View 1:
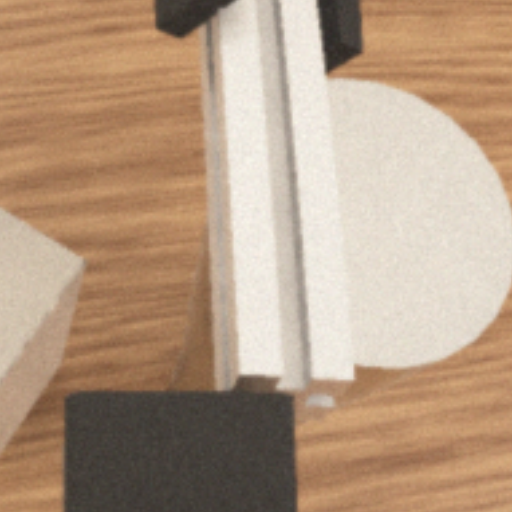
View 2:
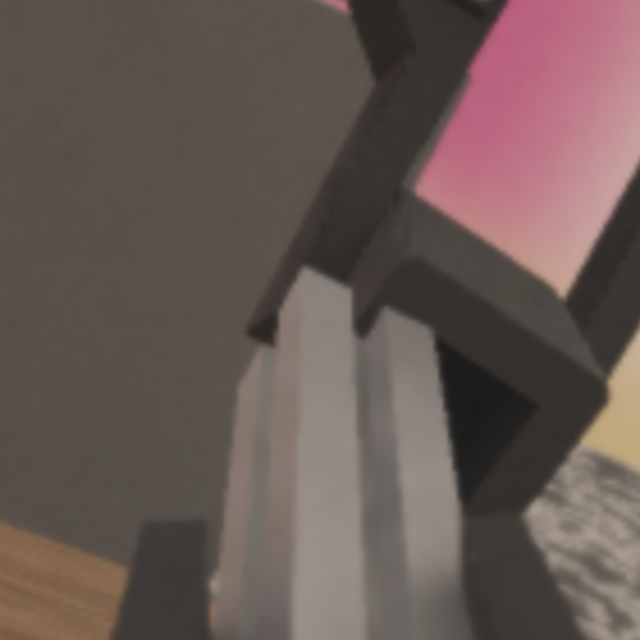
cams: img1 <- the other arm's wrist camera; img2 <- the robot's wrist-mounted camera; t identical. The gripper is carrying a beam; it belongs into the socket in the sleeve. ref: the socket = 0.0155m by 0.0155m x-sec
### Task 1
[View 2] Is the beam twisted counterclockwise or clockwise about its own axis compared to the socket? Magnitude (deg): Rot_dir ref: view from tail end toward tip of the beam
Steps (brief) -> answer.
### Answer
Across its tip, its midline runs from [270, 327] to [398, 389]
Matched to the socket, that would run from [275, 320] to [393, 396]
So it's rolled about 7° counterclockwise
Final answer: counterclockwise, 7 deg

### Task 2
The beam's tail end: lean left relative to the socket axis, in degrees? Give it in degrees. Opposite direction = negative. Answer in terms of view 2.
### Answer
2

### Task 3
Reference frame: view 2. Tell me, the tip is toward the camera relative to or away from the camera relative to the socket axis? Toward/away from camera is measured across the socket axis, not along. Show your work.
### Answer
View 2: tip at [334, 358], socket at [440, 423]
View 1: tip at [283, 398], socket at [175, 423]
Let g be the gap along the axis, d the offset away from view 2's camera, and s the offset to the right in view 2
s ≈ -9.7 mm
In view 2 it looks -9.4 mm out along the axis: 0.32 g + 0.94 d + 0.07 s = -9.4
In view 1 it looks 3.2 mm out along the axis: 0.96 g - 0.19 d + 0.22 s = 3.2
Solving: g = 3.5 mm, d = -10.5 mm
Final answer: toward

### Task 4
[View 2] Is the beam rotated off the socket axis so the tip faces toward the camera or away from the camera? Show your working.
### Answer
Tip at [334, 358]
50 mm back along its center line: [337, 561]
If it were straight, that would be at [354, 529]
The difference has a component of 28.7 px away from the camera
At about 11.38 px/mm, that's 28.7 / 11.38 = 2.5 mm
Its tail end leans asin(2.5 / 50) = 3° that way, so its tip points toward the camera
Final answer: toward
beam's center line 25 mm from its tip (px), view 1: [272, 232]
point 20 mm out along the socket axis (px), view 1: [173, 283]
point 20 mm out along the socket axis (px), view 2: [457, 486]
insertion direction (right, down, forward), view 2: [-0.01, -0.41, 0.91]
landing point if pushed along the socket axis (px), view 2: [333, 349]
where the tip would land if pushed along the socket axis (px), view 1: [284, 423]

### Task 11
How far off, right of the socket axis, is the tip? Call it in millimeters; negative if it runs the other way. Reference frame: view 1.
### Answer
14.3

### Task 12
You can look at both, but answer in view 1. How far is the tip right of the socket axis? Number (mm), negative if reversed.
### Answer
14.3
